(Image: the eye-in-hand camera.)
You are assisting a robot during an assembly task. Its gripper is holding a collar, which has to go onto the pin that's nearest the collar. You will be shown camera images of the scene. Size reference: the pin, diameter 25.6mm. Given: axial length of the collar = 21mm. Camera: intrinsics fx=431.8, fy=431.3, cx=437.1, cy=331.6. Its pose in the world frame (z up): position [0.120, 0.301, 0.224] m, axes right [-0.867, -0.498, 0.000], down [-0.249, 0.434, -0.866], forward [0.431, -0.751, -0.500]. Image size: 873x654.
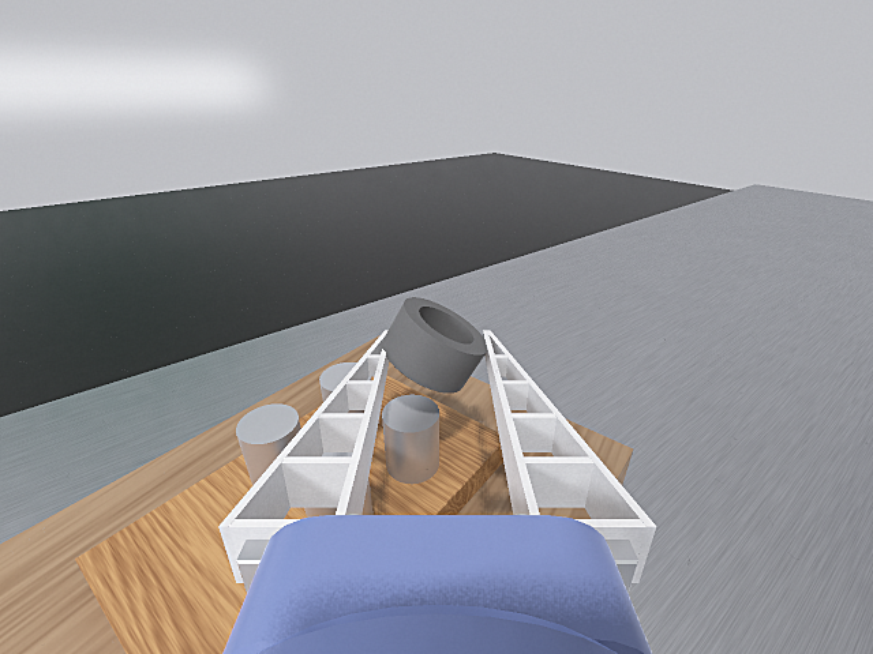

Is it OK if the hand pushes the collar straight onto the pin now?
Not yet. Tilt the collar's rear end 29° left and 4° to the near side, pivoting on its bottom. Move the collar 6.3 mm left and 9.7 mm to the near side. Then push it straight on.
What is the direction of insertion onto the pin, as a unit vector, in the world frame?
[0.00, 0.00, -1.00]
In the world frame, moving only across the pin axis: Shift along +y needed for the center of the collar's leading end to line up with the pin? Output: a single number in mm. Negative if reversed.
11.6
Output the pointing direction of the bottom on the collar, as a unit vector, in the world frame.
[0.38, 0.32, -0.87]
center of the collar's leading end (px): (423, 362)
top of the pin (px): (410, 412)
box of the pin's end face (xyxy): [382, 394, 439, 432]
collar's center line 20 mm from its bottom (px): (445, 326)
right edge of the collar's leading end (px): (463, 380)
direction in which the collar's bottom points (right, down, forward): [-0.49, 0.80, 0.36]
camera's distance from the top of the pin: 19.6 cm
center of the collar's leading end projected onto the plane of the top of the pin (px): (424, 398)
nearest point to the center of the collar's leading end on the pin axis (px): (409, 375)
